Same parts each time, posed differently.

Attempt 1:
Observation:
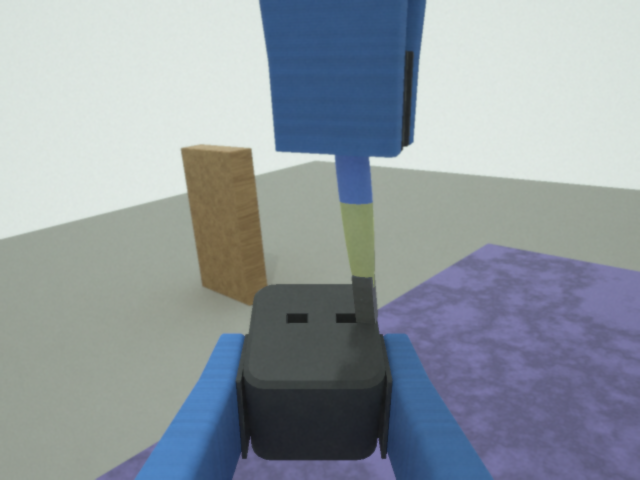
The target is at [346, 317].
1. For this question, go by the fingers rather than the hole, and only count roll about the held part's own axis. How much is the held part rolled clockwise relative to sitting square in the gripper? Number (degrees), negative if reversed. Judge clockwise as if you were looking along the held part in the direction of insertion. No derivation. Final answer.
+1

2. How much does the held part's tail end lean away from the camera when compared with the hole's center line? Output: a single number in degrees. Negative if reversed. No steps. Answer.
+4

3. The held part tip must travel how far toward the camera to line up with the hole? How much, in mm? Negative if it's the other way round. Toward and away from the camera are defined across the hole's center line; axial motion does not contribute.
-1
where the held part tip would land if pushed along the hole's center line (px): [367, 321]

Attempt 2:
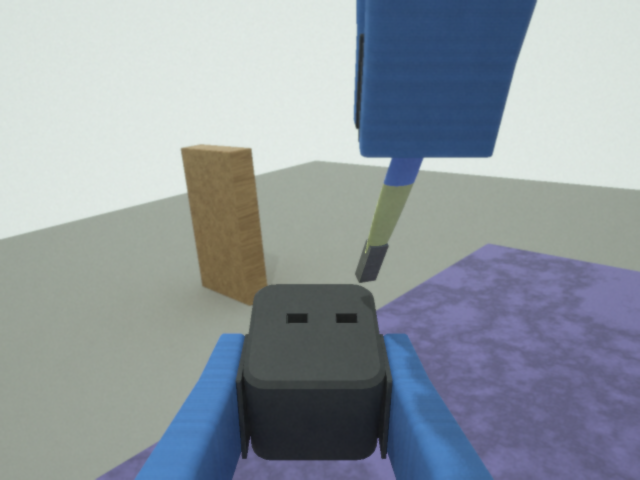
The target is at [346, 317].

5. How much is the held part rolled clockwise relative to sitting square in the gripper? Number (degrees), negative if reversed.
-20

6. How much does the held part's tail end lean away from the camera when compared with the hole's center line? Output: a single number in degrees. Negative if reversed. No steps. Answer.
-11

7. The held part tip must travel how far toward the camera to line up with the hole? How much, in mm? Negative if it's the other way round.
+9
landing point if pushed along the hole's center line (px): [364, 293]

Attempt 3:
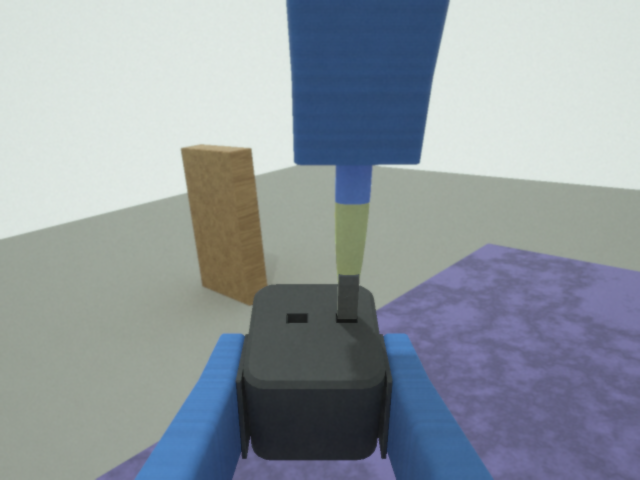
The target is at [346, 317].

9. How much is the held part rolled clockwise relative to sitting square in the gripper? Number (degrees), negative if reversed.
0

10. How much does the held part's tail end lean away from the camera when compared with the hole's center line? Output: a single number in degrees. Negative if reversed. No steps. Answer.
0

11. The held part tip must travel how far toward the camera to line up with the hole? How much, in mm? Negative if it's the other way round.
0
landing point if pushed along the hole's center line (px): [346, 317]
